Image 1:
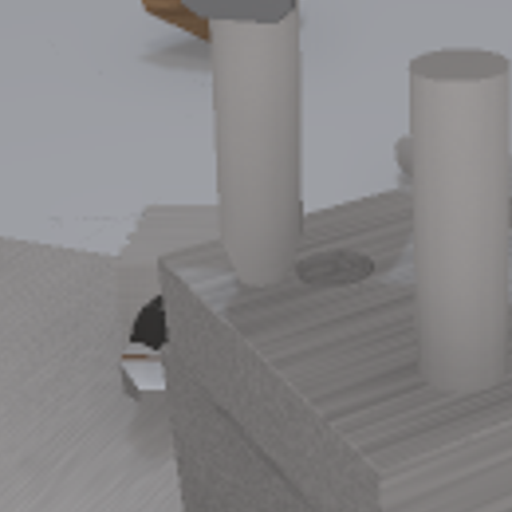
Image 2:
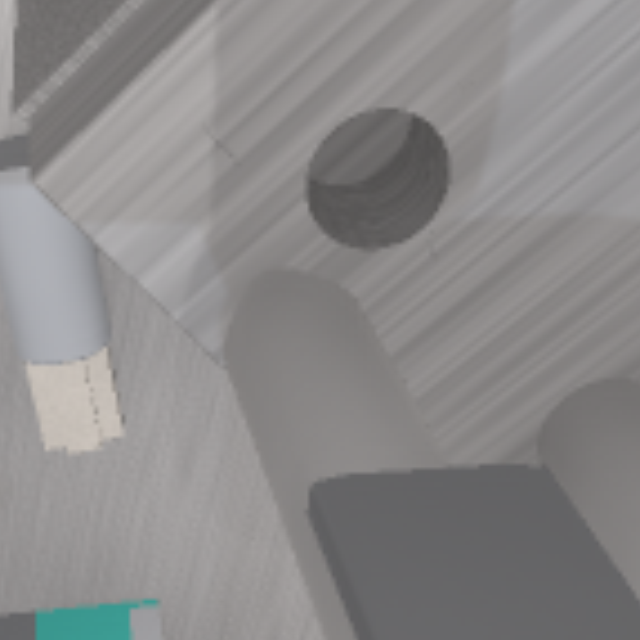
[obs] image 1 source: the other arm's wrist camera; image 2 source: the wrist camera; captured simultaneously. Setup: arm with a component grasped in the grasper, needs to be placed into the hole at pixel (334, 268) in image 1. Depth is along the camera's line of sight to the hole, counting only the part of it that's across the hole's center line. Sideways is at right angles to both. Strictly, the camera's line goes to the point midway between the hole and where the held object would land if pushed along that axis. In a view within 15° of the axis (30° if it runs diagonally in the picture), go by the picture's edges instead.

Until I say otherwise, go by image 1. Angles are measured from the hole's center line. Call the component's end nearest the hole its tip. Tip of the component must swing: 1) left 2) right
2

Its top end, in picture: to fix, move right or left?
left

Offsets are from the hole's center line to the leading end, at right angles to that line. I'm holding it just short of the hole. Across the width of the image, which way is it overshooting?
To the left.

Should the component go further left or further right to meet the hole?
right

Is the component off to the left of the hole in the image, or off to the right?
It's off to the left.

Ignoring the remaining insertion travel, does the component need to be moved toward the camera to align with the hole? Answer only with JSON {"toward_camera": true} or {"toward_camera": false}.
{"toward_camera": false}
